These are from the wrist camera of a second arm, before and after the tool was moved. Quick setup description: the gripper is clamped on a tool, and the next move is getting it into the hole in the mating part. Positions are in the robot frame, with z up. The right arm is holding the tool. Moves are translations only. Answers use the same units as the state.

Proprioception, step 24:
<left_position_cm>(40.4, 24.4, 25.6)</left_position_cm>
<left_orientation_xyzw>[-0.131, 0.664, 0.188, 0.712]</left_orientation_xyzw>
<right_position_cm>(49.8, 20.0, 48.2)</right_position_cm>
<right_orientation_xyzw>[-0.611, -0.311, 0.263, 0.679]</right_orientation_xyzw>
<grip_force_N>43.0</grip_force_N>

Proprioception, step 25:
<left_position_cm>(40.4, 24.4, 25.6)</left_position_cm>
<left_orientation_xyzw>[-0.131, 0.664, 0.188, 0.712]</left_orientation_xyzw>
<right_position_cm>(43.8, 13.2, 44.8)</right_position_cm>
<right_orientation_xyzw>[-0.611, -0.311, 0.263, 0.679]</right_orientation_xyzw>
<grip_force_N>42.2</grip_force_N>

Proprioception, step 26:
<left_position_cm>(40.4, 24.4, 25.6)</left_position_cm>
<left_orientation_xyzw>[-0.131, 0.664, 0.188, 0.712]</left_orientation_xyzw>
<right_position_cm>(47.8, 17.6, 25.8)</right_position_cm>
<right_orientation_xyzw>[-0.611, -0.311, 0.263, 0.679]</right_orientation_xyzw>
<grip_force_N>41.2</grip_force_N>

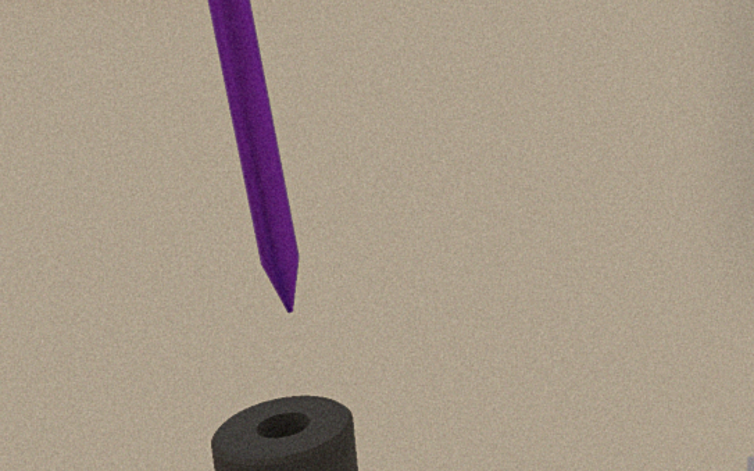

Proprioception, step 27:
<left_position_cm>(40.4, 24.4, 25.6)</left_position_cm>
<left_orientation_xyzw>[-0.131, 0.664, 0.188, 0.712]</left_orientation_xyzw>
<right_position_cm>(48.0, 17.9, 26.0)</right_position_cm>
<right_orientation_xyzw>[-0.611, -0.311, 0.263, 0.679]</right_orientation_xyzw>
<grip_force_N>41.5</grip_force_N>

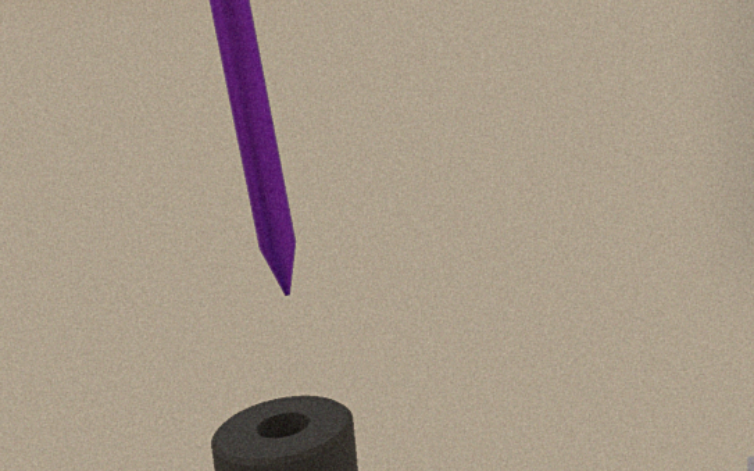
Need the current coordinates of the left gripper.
(40.4, 24.4, 25.6)
